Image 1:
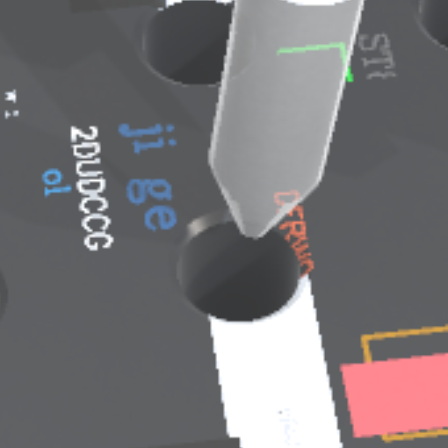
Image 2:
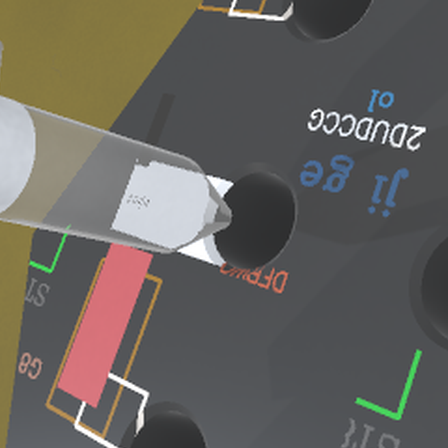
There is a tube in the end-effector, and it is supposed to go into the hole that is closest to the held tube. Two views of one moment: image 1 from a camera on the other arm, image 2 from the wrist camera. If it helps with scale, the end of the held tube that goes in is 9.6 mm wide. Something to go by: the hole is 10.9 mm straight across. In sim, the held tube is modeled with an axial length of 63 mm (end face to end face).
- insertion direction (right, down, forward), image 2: [0.61, 0.37, 0.70]

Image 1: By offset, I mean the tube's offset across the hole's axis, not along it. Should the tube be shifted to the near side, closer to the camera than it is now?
Yes
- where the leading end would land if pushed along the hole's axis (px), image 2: (248, 229)
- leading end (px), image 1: (252, 227)
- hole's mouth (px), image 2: (248, 217)
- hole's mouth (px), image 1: (239, 265)
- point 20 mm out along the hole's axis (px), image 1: (243, 122)
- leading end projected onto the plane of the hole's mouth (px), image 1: (251, 258)
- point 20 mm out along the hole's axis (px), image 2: (123, 157)
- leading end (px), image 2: (222, 217)
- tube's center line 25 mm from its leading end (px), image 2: (47, 171)

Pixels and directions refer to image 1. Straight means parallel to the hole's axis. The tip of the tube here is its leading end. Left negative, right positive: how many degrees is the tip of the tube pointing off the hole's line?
-6°

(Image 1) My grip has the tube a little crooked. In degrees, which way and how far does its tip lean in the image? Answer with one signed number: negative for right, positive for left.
6°

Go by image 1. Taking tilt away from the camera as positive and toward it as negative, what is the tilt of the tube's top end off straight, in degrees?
+5°
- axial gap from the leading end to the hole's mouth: 4.7 mm

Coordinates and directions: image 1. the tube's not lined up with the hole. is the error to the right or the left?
to the right

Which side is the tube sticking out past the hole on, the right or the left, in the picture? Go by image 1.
right
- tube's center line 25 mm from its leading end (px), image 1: (295, 17)
